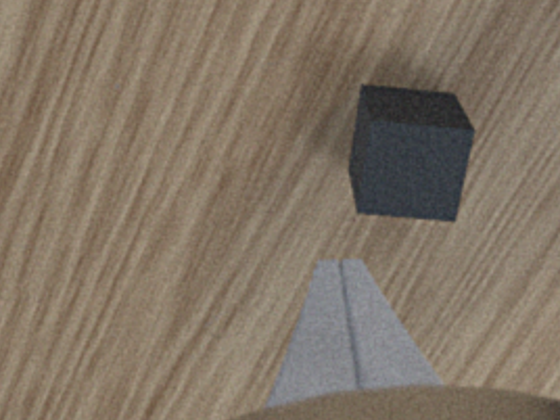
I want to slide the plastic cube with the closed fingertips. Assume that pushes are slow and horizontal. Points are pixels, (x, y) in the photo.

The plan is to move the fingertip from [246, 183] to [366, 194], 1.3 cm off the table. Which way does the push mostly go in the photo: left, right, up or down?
right

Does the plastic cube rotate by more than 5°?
Yes.
